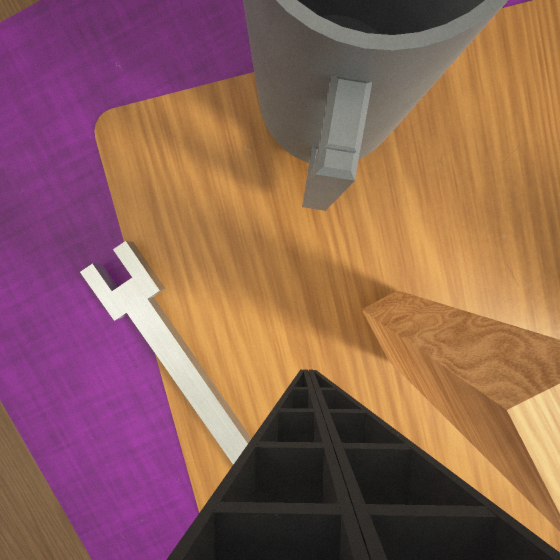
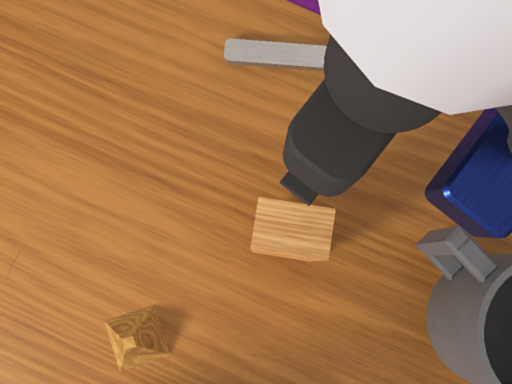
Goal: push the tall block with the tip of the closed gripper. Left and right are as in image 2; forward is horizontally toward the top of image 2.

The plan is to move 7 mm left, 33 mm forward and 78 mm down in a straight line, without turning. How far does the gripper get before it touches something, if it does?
About 68 mm
